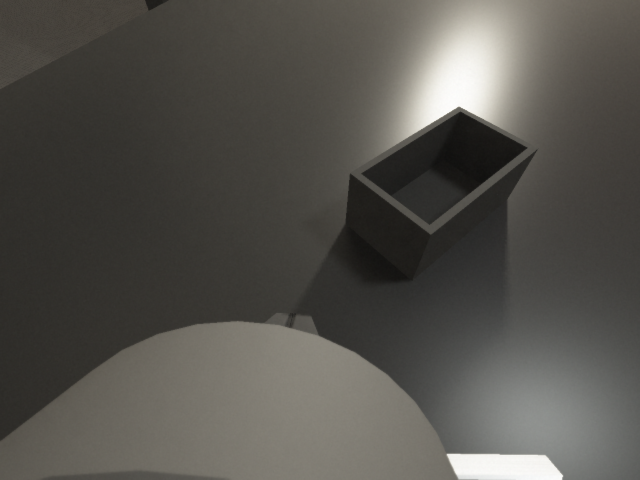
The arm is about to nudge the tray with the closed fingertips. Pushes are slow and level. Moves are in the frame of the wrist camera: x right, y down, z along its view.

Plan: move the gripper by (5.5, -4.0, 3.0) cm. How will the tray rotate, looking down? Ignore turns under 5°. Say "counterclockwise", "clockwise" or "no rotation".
no rotation
